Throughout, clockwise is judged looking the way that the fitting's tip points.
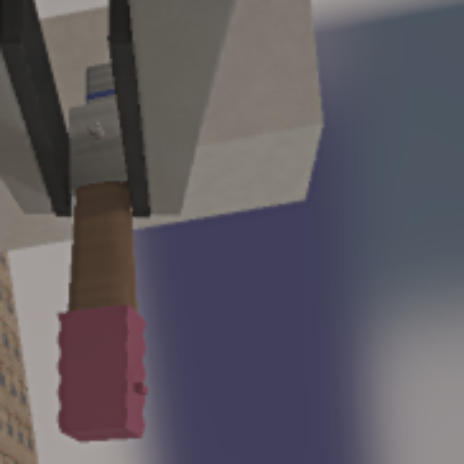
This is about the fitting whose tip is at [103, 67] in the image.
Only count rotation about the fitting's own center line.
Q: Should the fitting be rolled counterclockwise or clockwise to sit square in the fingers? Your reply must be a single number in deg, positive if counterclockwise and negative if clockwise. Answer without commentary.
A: -16
